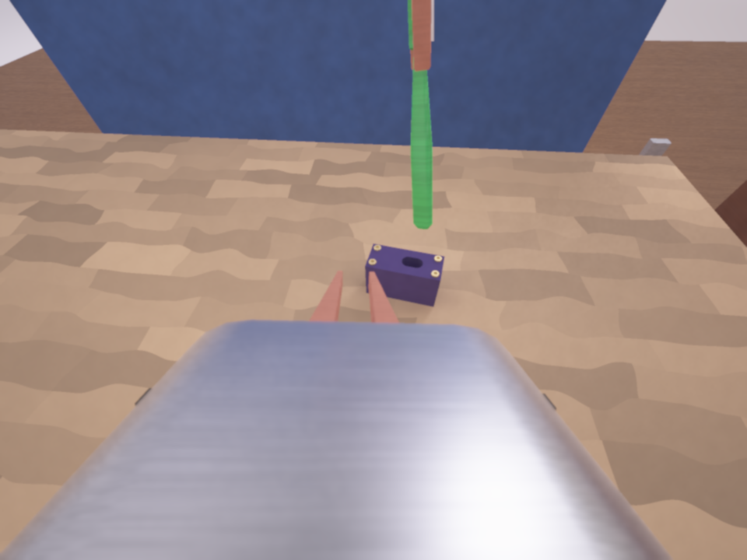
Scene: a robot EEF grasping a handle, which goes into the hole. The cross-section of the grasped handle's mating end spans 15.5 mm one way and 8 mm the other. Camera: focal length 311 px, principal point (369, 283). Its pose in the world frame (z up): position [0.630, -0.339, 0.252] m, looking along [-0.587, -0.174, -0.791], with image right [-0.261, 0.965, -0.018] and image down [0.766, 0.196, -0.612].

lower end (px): (422, 227)
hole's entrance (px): (412, 262)
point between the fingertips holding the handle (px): (420, 70)
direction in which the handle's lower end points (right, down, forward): [0.12, 0.81, 0.57]
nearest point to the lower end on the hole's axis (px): (417, 225)
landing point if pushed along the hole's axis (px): (417, 264)
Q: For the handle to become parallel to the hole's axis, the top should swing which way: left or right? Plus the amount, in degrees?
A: 9° right
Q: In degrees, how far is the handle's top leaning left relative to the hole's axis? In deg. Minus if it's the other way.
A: +9
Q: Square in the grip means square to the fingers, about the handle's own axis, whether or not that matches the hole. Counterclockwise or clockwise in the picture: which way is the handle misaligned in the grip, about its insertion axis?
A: clockwise
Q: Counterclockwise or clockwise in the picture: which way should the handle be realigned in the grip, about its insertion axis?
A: counterclockwise
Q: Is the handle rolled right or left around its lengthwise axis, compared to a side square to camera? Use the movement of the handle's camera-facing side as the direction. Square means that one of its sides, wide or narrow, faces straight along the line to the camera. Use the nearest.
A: left
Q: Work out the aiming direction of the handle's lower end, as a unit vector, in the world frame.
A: [0.26, 0.17, -0.95]
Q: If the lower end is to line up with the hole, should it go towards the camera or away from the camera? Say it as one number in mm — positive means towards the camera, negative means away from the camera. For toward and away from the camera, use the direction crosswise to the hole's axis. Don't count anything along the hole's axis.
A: -2.1
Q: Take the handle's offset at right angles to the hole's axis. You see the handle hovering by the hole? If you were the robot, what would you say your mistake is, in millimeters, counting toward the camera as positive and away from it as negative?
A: +2.1 mm
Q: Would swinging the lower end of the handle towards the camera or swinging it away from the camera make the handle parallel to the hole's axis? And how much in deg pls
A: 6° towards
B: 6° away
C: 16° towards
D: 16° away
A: D
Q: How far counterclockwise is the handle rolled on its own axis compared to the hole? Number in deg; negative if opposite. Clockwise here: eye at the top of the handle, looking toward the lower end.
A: -14
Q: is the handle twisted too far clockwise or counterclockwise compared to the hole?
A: clockwise
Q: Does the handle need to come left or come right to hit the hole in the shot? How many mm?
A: Left, 4.6 mm
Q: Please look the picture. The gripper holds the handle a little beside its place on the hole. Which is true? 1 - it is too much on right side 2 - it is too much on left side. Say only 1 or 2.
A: 1
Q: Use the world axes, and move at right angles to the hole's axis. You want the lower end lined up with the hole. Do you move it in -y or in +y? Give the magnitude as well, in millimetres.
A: 4.7 mm -y
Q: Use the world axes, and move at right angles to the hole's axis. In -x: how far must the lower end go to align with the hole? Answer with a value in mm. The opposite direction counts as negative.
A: +1.8
